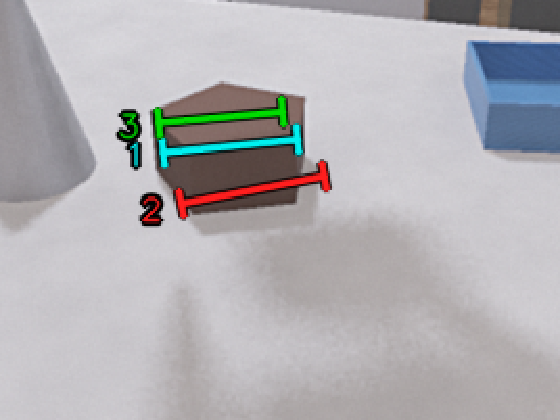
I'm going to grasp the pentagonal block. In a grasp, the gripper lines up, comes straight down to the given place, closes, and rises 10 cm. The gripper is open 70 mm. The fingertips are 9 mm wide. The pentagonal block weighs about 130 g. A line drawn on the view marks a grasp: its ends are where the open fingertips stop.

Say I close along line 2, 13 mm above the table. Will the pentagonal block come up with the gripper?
No.
